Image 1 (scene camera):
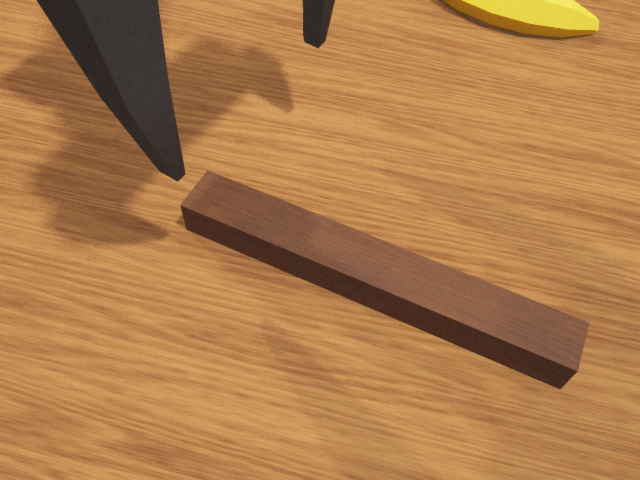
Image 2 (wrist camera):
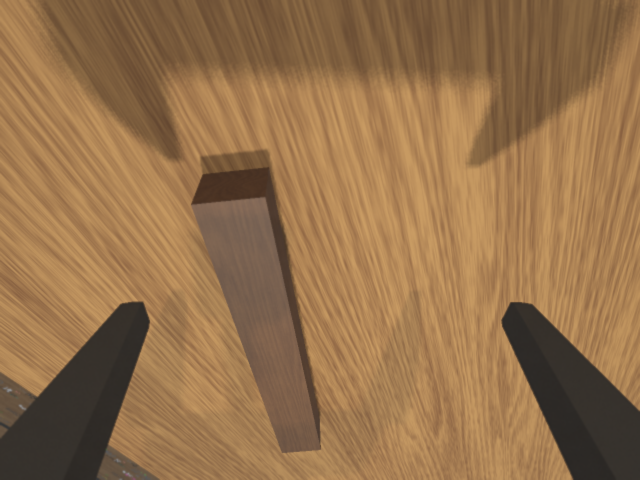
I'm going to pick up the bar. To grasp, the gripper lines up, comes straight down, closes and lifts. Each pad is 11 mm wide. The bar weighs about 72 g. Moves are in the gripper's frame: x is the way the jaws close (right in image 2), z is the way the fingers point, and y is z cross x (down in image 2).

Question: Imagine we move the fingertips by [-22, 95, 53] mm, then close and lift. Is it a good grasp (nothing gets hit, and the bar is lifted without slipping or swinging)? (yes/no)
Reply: yes
